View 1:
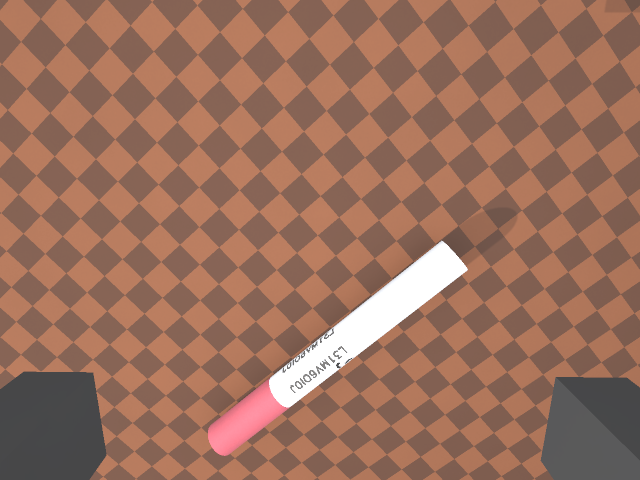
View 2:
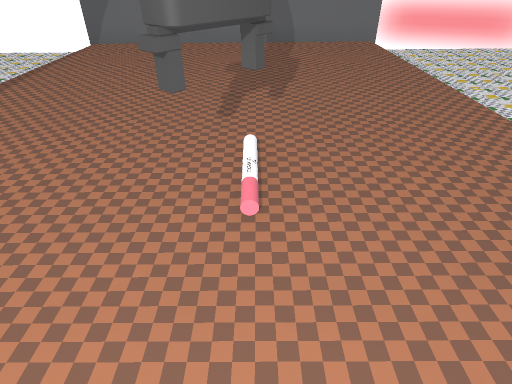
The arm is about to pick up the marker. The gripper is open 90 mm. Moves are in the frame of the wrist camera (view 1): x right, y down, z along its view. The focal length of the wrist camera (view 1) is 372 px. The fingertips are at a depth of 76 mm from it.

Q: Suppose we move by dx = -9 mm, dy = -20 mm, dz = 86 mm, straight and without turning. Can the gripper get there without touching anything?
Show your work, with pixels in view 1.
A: Path of the gripper's tip: [322, 413] to [300, 275]
Height above the table: 94 mm to 6 mm
After 78 mm, a finger hits the marker at [414, 297].
Answer: No
